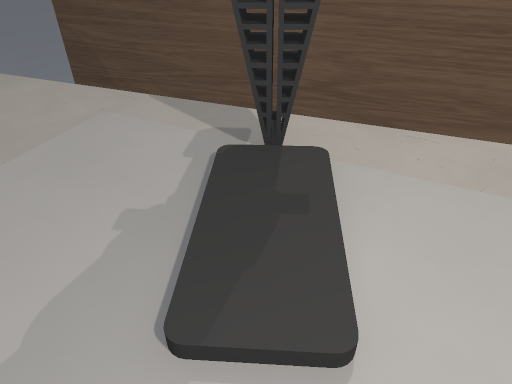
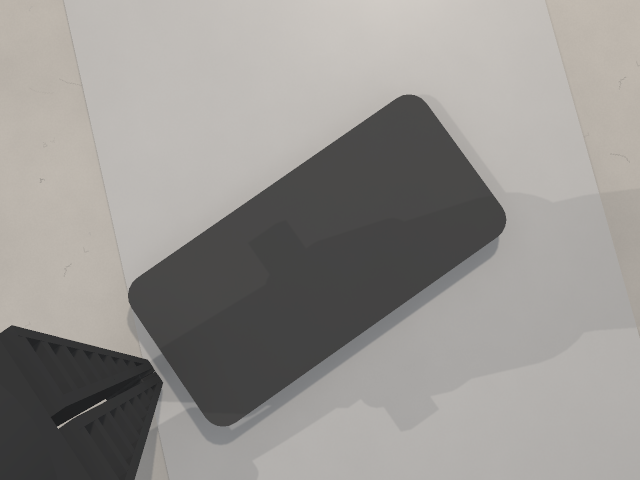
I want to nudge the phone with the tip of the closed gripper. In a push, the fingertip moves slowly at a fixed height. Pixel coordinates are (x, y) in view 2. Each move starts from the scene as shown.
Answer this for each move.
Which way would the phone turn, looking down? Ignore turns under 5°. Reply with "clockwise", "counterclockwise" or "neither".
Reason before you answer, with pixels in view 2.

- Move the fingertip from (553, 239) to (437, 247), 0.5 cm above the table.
Center of mass: (317, 257)
Looking along the push, its line passes 0.1 cm right of the center of mass.
The fingertip meets that side 50° from head-on, so it slides along it, and the force ends up right of the center of mass.
That turns it counterclockwise.
Answer: counterclockwise

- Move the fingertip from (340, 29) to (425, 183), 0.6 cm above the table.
Center of mass: (317, 257)
Looking along the push, its line passes 6.0 cm left of the center of mass.
Pushing on the left turns it clockwise.
Answer: clockwise

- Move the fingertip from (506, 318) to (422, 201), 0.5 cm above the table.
Center of mass: (317, 257)
Looking along the push, its line passes 5.4 cm right of the center of mass.
Pushing on the right turns it counterclockwise.
Answer: counterclockwise
